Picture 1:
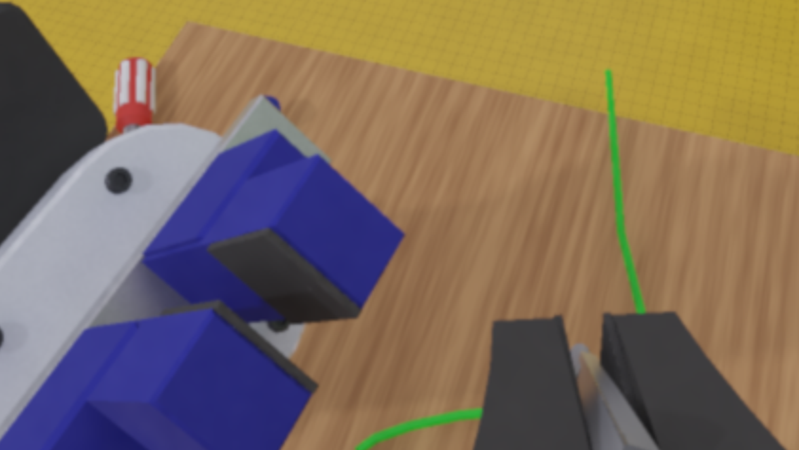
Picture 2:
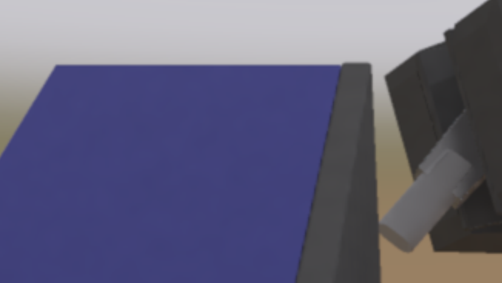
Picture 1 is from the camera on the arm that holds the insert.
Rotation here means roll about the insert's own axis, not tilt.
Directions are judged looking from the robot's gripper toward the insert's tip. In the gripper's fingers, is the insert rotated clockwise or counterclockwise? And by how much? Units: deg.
Clockwise, 19°
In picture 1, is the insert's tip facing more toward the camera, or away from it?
Away
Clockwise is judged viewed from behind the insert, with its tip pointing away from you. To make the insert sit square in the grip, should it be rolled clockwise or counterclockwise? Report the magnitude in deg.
Counterclockwise, 19°
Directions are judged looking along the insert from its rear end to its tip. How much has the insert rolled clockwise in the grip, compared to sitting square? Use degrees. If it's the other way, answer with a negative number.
19
